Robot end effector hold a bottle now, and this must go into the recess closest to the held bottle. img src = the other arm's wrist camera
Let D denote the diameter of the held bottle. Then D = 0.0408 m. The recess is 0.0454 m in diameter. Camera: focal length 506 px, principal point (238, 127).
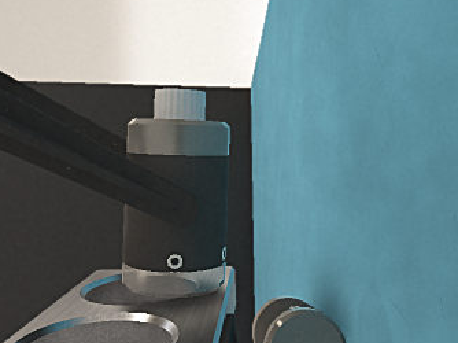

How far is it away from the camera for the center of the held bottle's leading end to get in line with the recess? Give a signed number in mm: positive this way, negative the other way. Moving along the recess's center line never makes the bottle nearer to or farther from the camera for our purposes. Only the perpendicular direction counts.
8.7

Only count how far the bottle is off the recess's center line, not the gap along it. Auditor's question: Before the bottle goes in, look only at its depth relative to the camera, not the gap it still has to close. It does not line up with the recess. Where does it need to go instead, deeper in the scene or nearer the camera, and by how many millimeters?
Deeper in the scene, 8.7 mm

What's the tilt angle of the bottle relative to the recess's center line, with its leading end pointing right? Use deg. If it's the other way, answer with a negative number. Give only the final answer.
-4

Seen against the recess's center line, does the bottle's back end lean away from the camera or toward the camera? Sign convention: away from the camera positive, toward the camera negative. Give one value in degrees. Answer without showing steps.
-1
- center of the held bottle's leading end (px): (173, 283)
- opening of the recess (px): (141, 285)
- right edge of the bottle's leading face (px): (219, 282)
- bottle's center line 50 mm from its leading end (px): (178, 158)
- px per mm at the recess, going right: 2.5
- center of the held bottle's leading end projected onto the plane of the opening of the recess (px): (174, 288)
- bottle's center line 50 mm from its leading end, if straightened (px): (169, 158)
